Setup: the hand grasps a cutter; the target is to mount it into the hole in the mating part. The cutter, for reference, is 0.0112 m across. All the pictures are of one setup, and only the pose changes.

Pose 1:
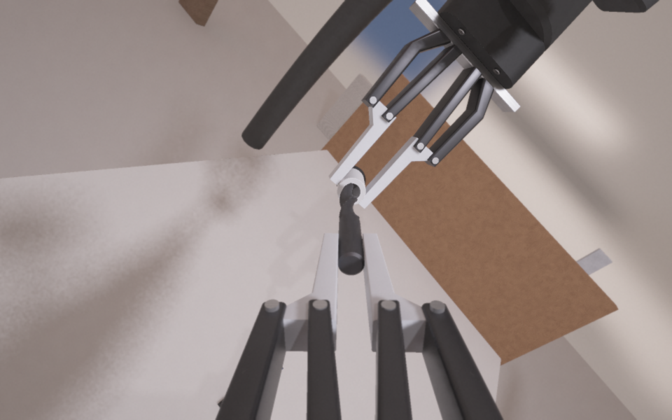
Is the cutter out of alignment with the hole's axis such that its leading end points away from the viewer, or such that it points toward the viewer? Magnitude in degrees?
0°

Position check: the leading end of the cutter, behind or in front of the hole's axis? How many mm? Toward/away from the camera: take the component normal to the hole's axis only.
4.2 mm in front

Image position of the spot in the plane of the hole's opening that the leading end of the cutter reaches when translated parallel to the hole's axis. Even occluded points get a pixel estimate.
(347, 186)

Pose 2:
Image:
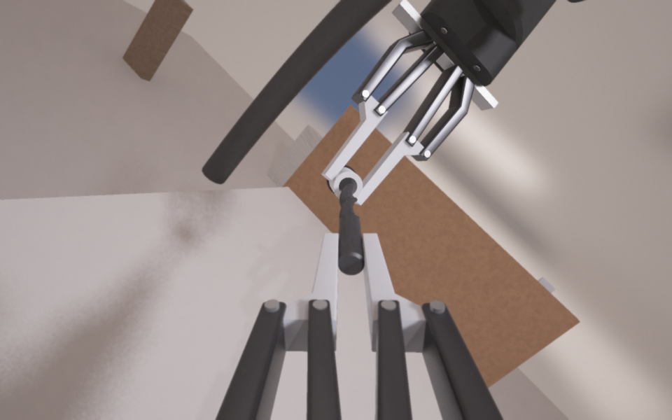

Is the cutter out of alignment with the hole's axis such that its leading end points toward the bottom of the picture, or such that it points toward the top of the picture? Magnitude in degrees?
8° up

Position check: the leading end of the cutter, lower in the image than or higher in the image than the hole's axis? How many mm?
2.0 mm lower

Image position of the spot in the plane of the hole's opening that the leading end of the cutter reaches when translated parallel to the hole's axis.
(347, 189)

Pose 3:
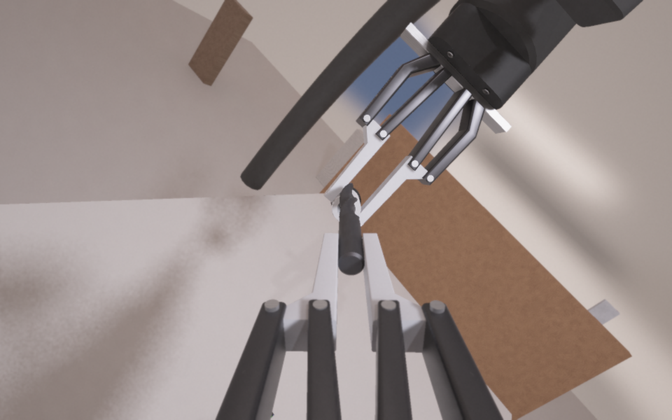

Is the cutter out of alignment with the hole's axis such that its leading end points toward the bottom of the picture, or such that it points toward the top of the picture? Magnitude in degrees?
9° up

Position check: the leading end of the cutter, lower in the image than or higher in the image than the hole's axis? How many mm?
13.3 mm higher

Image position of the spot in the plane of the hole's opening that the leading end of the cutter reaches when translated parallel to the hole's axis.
(348, 189)

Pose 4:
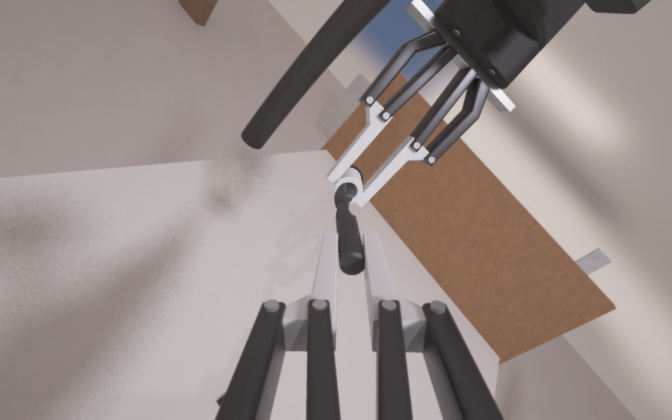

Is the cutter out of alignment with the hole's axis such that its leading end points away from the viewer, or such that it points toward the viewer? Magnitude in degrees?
0°

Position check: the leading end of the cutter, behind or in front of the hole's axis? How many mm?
4.4 mm in front

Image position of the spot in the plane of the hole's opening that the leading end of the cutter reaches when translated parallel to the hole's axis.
(341, 184)

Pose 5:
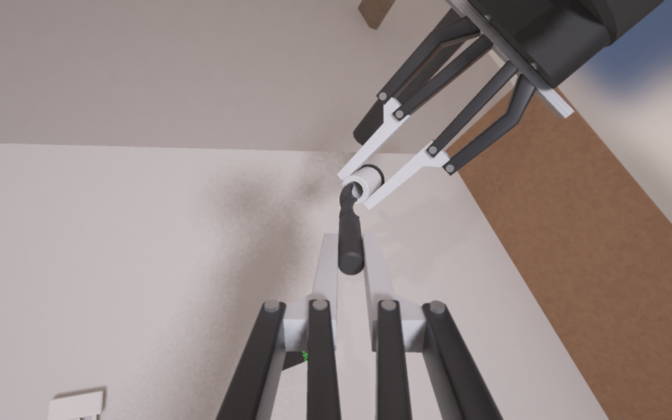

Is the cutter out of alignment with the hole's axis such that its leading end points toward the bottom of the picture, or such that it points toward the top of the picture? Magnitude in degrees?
0°

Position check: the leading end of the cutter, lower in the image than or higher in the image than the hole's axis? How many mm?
0.6 mm higher

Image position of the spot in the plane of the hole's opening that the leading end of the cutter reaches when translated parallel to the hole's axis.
(350, 188)

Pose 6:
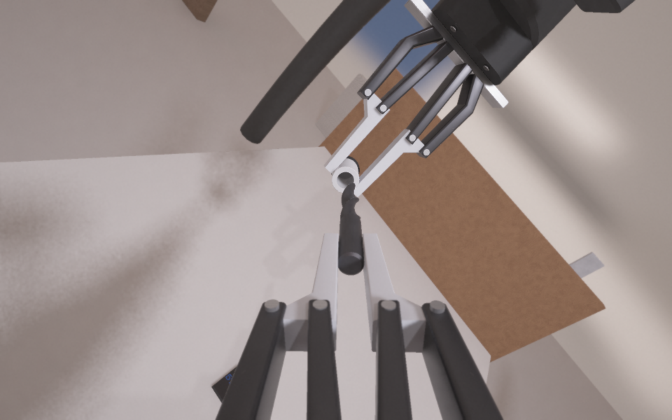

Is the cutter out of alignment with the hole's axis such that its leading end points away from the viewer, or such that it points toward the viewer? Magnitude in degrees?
0°

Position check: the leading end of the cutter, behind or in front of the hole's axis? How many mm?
0.3 mm behind

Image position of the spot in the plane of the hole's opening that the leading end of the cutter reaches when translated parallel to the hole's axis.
(349, 180)

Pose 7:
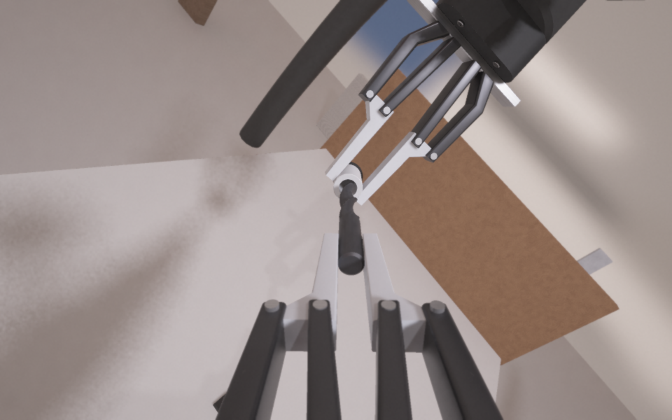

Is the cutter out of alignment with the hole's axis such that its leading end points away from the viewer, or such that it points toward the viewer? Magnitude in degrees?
0°

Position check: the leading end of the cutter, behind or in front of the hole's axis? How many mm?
0.0 mm

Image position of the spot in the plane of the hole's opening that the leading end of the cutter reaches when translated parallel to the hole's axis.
(347, 188)

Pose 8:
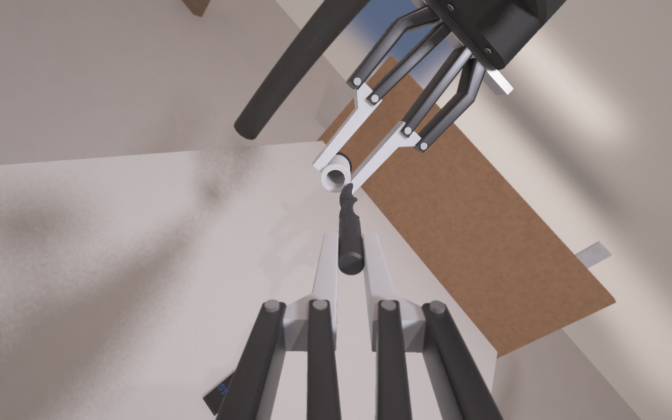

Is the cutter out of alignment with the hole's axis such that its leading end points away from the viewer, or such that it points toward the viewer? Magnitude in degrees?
1° away

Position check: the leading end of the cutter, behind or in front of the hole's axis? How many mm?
7.5 mm behind

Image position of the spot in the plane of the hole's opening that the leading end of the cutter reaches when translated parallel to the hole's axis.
(348, 189)
